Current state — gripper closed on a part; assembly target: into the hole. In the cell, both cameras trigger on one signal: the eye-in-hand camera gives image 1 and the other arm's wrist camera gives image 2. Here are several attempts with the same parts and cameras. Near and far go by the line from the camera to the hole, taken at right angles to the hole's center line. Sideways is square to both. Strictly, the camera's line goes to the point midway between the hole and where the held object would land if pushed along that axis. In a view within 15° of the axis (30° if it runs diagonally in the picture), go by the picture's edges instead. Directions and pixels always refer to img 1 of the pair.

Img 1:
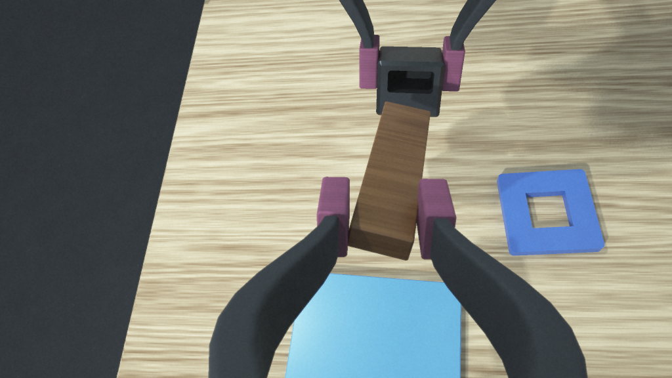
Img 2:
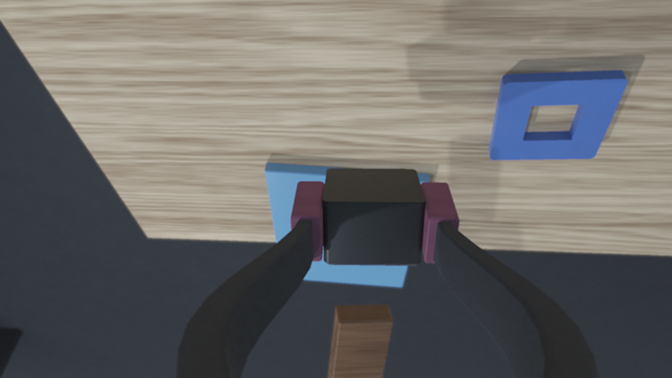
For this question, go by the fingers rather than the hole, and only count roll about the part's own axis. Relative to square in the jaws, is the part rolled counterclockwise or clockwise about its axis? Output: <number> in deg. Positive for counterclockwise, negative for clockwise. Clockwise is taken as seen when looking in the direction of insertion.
-9
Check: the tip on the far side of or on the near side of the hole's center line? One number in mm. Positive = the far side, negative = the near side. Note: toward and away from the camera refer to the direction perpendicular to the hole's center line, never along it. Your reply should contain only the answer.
4
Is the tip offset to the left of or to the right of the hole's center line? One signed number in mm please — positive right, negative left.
-2
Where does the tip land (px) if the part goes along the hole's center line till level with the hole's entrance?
(405, 90)
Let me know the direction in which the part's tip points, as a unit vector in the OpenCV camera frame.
[0.20, -0.60, 0.77]
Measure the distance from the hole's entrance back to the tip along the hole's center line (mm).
28 mm

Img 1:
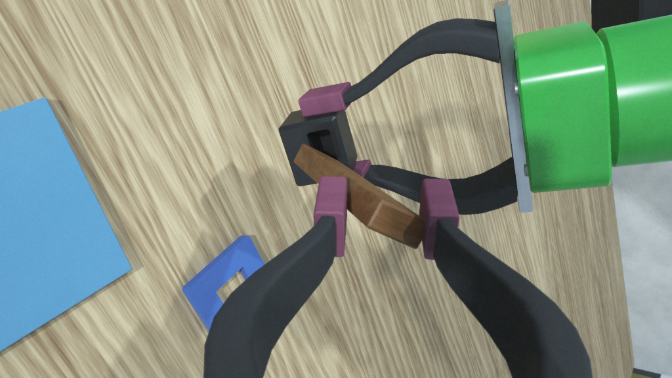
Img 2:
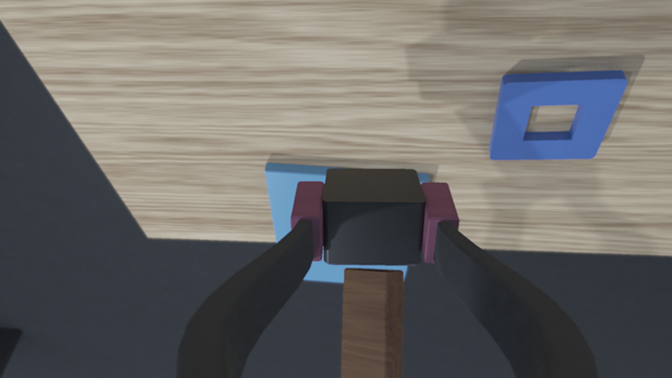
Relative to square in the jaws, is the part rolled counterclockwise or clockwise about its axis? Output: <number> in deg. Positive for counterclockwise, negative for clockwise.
-30
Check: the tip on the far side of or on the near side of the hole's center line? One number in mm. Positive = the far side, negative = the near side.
2
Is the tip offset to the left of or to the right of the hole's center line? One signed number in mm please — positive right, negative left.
-1
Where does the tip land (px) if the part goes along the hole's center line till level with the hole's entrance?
(319, 154)
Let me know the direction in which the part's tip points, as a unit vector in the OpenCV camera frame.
[-0.35, -0.29, 0.89]
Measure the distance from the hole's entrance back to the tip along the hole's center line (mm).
8 mm

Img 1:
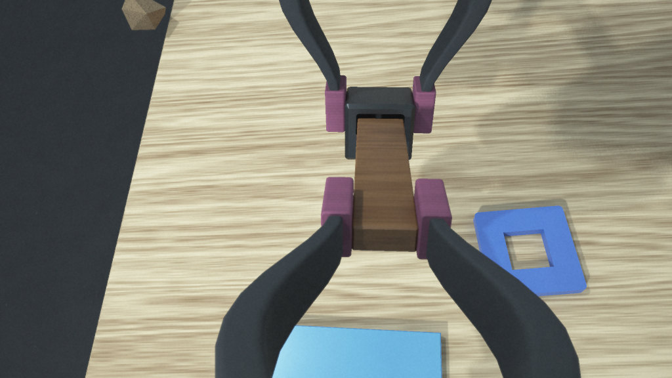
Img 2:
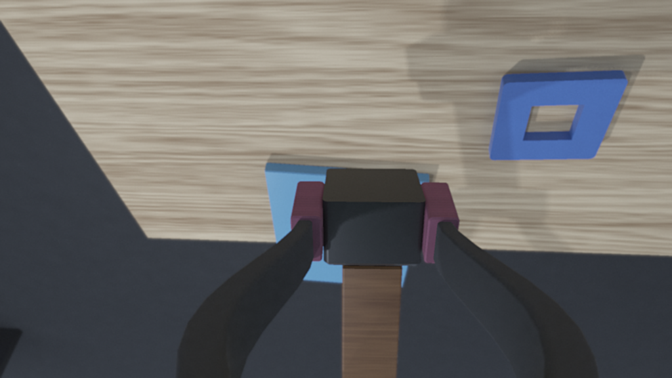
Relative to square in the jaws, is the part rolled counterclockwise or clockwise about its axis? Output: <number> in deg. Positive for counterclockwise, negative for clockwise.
0
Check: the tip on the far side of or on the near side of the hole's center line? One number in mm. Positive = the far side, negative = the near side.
0
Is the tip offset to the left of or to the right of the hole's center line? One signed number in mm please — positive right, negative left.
0
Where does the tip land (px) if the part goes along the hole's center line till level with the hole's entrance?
(380, 125)
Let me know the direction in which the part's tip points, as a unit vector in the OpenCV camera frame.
[0.05, -0.52, 0.85]
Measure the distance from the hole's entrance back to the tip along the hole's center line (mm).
3 mm

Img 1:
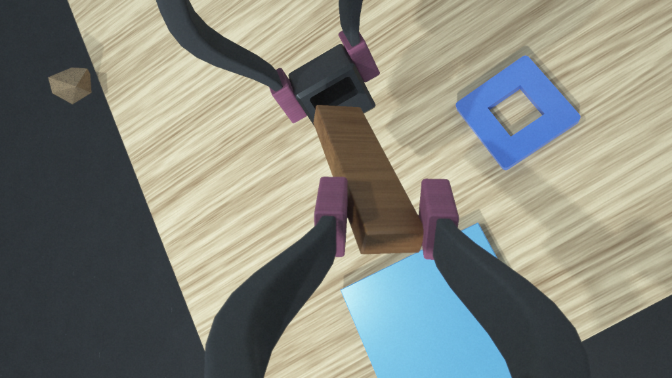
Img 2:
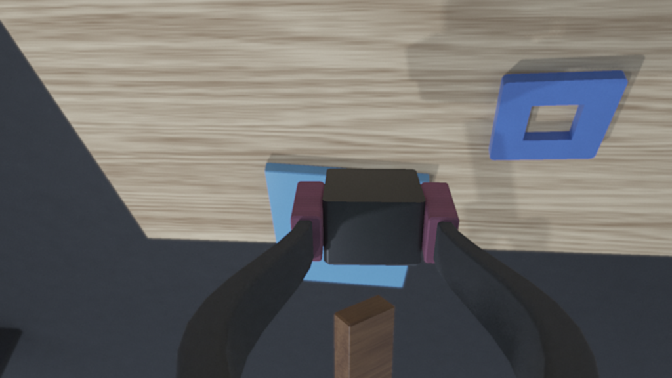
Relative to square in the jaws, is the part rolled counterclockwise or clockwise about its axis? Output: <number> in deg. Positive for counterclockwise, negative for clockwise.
-11
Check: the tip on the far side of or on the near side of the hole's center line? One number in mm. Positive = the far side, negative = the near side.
-3
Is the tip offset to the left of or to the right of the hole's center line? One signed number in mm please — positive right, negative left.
-2
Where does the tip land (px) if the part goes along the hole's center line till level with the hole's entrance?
(326, 92)
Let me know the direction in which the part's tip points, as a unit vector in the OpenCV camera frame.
[-0.22, -0.60, 0.77]
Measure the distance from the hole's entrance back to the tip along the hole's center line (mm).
20 mm

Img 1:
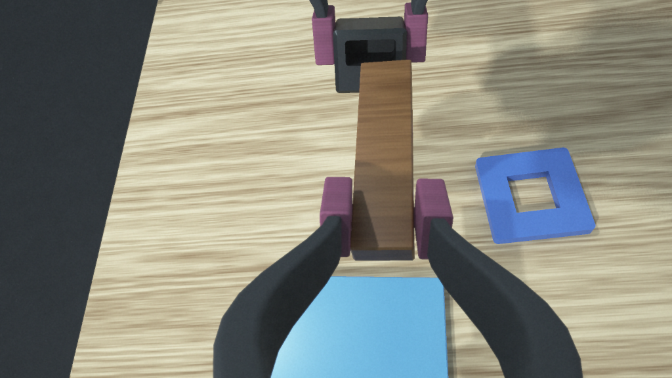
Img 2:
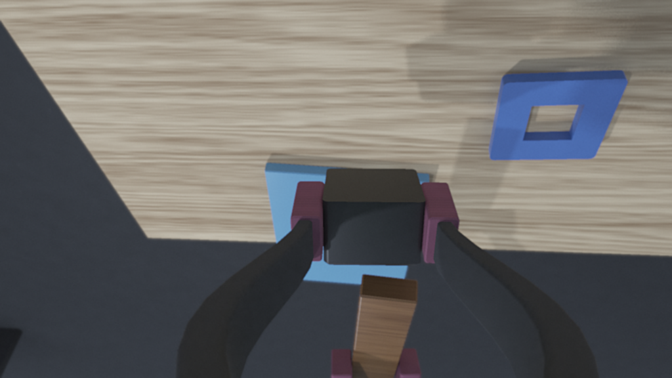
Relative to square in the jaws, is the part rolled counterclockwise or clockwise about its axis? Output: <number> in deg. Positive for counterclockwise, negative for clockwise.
7
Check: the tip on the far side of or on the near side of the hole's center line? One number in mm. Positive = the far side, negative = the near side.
3
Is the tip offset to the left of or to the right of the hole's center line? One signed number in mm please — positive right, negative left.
6
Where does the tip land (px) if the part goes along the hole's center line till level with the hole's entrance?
(385, 57)
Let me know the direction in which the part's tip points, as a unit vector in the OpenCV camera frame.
[0.07, -0.85, 0.52]
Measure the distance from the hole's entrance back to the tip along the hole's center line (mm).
15 mm
